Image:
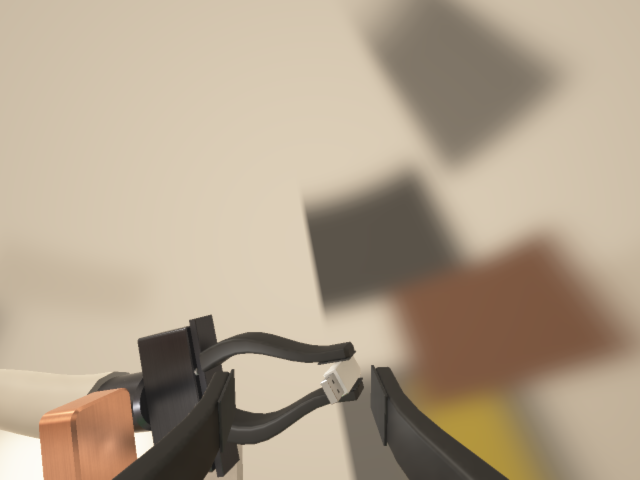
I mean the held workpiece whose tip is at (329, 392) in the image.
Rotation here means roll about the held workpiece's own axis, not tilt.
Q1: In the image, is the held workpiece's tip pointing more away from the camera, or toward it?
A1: Toward
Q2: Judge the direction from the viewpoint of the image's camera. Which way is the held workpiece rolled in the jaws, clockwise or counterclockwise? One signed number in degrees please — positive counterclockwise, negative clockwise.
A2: 18
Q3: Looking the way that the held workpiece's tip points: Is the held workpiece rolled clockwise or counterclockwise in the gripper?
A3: Clockwise
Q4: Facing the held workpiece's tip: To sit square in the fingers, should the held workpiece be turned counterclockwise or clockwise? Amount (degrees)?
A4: Clockwise, 18°
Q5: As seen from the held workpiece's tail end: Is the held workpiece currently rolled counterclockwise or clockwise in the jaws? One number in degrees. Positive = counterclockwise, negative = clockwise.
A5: -18
